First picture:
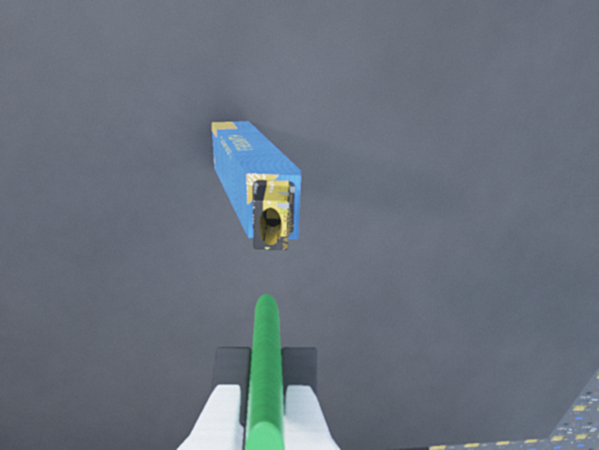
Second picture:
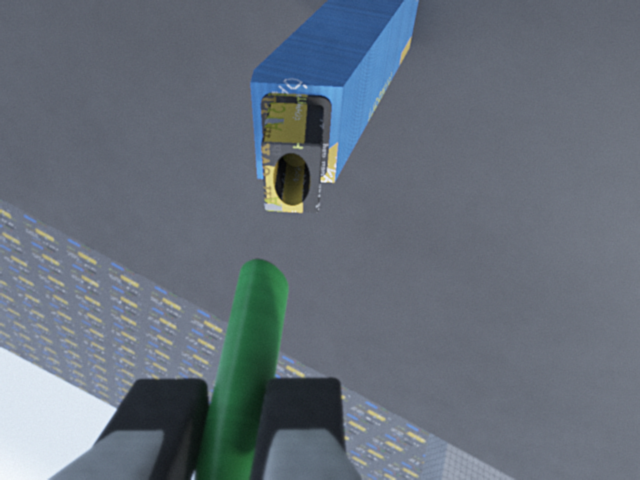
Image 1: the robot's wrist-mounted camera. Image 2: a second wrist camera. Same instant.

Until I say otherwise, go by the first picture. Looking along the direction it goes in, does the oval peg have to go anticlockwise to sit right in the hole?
No

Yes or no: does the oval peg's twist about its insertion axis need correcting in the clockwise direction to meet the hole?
Yes

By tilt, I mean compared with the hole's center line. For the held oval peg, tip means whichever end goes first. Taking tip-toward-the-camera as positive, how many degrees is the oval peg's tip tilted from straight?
-11 degrees

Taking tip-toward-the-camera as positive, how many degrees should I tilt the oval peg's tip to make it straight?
11 degrees

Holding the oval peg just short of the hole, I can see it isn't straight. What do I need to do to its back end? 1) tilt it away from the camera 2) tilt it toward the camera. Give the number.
1

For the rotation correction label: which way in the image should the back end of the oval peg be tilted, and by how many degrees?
Left, 3°

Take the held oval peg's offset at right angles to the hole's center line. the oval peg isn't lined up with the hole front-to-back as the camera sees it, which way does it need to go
forward, toward the camera

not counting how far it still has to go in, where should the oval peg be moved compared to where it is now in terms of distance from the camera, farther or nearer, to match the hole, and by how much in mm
nearer, 11.5 mm

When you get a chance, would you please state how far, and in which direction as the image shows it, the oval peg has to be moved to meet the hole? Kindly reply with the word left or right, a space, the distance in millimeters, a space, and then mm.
left 2.9 mm

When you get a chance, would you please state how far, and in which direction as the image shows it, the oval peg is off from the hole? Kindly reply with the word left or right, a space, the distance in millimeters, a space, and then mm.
right 2.9 mm
